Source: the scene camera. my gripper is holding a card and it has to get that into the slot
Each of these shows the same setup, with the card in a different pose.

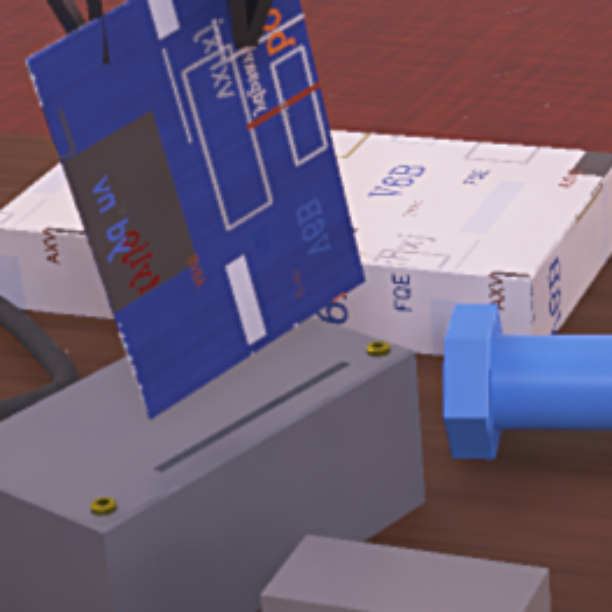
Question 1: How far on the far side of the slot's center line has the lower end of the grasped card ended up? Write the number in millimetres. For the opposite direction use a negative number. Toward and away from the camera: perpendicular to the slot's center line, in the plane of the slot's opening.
2

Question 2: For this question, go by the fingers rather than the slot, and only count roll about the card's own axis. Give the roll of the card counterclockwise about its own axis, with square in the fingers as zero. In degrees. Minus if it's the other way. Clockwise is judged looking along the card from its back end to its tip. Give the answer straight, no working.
28

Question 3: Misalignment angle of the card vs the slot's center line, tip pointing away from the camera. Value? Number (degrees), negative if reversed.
15

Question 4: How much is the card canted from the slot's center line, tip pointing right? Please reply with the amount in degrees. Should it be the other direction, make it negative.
8
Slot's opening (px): (255, 414)
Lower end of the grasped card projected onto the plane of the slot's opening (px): (265, 408)

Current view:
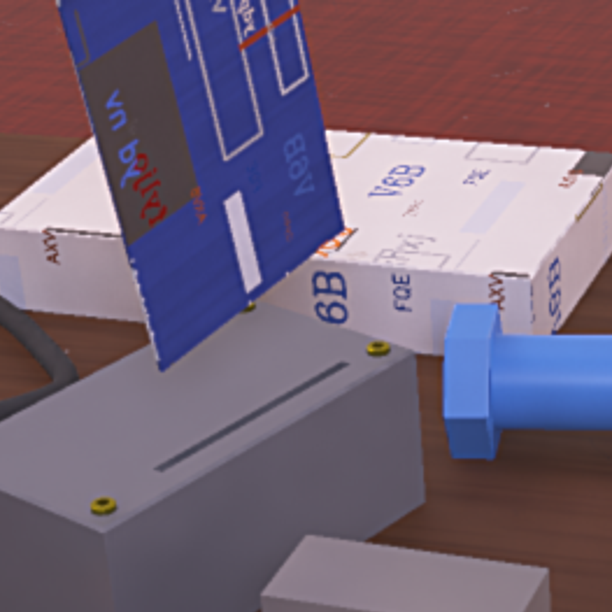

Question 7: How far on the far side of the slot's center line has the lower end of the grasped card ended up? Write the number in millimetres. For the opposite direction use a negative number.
-4

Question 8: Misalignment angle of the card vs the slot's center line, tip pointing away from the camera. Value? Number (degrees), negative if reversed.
8

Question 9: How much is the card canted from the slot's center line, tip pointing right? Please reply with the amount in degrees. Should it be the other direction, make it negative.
7
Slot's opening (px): (255, 414)
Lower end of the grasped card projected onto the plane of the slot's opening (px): (268, 422)

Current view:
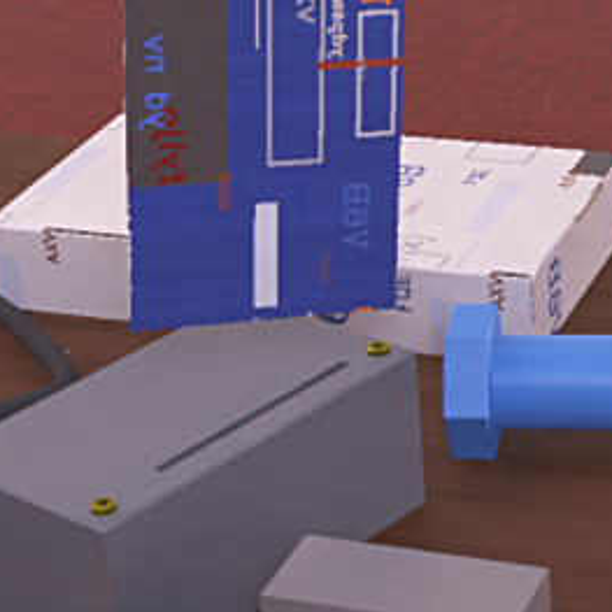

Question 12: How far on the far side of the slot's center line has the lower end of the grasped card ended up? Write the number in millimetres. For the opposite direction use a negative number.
-4

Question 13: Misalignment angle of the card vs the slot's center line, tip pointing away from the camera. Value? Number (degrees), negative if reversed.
-6

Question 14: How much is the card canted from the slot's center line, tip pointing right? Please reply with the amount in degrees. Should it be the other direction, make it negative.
-6
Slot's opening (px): (255, 414)
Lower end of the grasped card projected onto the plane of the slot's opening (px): (275, 422)

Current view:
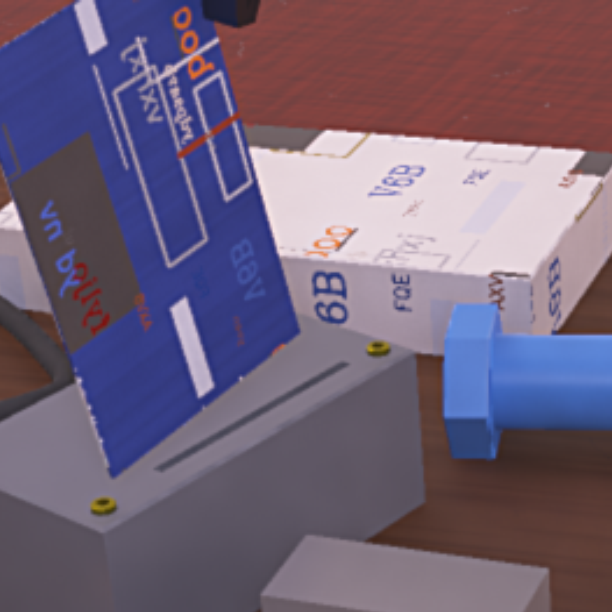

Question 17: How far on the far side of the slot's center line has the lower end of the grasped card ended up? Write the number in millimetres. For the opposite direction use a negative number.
-11

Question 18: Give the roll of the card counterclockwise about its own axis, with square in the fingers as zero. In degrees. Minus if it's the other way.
9

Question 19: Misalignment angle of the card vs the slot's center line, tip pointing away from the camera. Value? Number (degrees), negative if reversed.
4

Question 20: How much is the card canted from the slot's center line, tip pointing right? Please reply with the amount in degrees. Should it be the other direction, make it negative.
9
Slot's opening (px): (255, 414)
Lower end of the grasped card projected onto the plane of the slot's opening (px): (213, 445)

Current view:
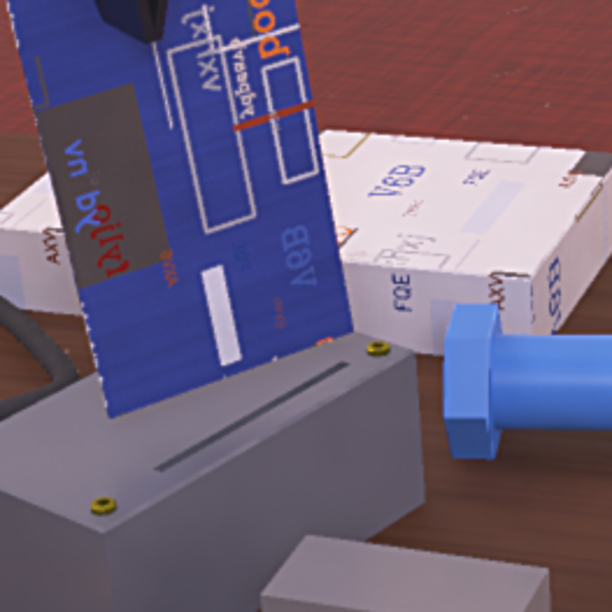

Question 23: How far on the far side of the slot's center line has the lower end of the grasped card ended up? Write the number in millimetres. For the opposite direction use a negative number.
1

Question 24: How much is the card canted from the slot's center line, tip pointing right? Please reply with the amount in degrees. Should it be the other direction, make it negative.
5
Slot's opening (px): (255, 414)
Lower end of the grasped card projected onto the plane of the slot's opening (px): (238, 414)

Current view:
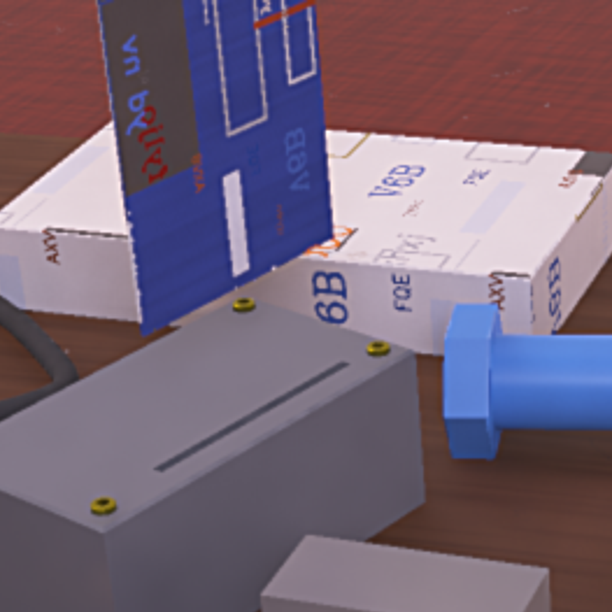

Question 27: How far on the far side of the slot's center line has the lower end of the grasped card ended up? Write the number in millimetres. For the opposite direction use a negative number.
0

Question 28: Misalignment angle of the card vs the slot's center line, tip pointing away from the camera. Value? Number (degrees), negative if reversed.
0

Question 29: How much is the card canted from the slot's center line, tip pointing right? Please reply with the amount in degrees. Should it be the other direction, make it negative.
0
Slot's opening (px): (255, 414)
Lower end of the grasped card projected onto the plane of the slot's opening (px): (255, 414)

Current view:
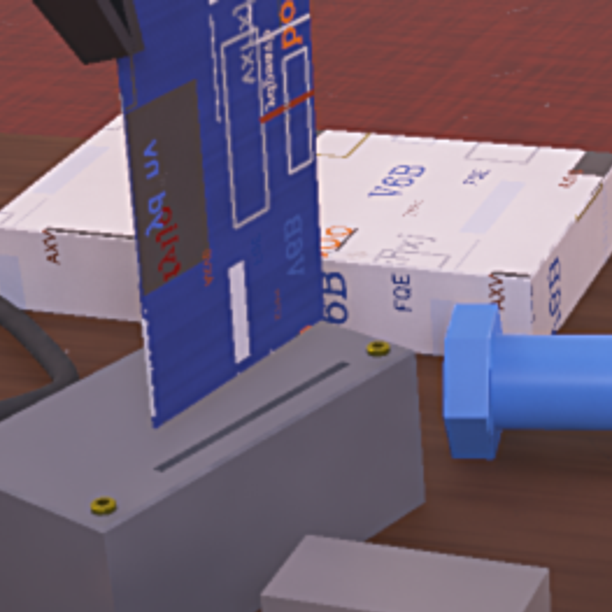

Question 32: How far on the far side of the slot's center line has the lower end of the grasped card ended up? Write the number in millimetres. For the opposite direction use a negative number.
-3

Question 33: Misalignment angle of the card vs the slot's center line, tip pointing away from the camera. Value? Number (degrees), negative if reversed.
2

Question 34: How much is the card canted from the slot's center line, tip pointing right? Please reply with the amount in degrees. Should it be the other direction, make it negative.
-2
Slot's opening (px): (255, 414)
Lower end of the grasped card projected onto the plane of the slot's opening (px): (247, 422)

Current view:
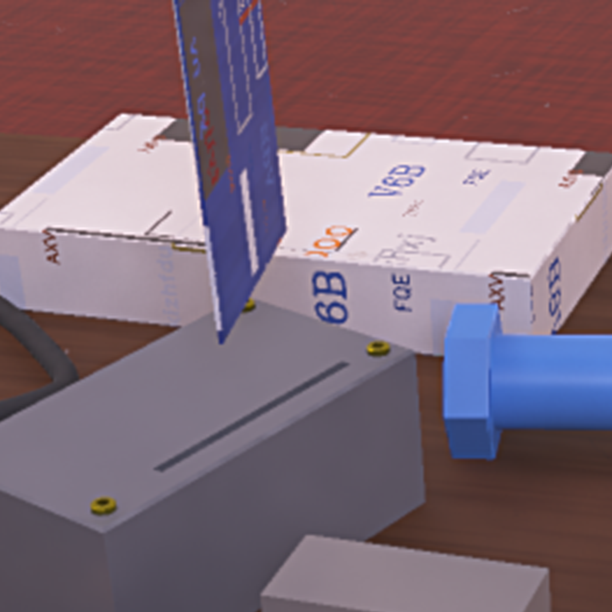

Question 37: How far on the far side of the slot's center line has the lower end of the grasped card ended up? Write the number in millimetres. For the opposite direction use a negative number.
0

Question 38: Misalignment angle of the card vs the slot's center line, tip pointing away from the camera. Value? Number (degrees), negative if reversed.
-1

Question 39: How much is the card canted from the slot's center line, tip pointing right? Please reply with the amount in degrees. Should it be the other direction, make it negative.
1
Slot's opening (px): (255, 414)
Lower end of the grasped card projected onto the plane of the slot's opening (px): (268, 413)
